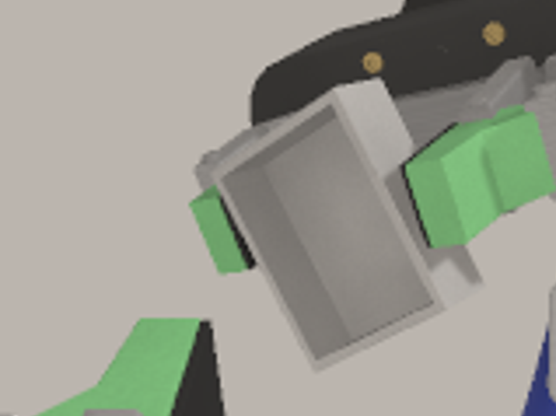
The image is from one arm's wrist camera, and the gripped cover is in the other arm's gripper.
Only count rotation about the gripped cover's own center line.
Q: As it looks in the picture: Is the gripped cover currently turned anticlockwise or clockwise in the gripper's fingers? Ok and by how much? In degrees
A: anticlockwise, 18°
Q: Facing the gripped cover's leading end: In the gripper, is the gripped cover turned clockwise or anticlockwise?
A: anticlockwise
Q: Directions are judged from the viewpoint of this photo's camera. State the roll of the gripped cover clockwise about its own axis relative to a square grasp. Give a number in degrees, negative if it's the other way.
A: -18
